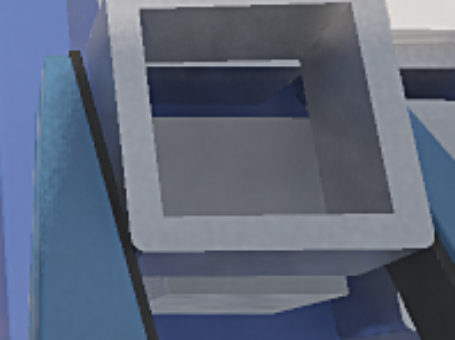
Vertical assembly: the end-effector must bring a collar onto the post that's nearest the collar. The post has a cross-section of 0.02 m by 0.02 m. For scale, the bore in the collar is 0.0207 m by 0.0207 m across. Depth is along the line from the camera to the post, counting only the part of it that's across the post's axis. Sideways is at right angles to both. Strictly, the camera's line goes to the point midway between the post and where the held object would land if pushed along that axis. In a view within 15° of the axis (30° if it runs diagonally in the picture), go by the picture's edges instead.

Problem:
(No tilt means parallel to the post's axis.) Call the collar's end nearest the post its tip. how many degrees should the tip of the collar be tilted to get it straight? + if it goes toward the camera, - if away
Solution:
+4.9°
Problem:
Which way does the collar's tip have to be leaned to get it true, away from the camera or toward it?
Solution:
Toward
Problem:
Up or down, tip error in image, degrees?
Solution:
Down 3.4°
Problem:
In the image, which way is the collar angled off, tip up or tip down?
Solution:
Tip down
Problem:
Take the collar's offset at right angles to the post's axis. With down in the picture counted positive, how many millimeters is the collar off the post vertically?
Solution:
-6.2 mm
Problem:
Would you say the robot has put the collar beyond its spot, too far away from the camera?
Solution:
No
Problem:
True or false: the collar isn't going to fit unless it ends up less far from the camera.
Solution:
False
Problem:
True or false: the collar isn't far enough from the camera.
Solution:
True
